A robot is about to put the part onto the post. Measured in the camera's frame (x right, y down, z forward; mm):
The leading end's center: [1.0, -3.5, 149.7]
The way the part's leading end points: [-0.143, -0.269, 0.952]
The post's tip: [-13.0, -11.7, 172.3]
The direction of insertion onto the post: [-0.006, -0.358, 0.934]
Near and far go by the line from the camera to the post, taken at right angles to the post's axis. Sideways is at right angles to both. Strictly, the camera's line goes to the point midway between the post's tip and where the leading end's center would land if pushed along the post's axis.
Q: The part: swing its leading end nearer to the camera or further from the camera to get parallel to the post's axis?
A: Nearer

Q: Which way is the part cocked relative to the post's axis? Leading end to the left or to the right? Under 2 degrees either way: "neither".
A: Left

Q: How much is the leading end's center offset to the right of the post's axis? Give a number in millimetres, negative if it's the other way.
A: 13.8
